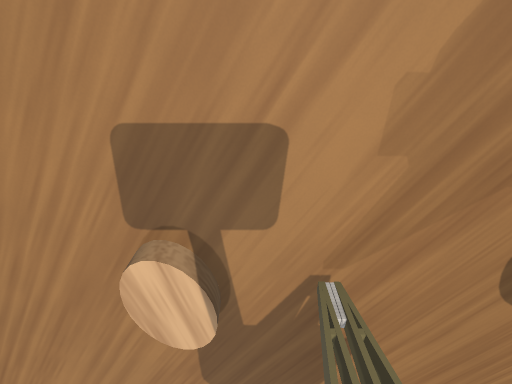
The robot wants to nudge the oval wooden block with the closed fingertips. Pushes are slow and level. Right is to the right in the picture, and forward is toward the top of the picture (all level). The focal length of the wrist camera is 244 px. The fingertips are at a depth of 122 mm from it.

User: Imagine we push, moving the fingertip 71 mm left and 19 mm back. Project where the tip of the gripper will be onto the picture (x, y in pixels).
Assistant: (191, 310)

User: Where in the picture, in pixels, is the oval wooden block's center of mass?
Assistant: (175, 298)

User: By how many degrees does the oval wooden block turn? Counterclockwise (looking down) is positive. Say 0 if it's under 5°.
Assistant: -19
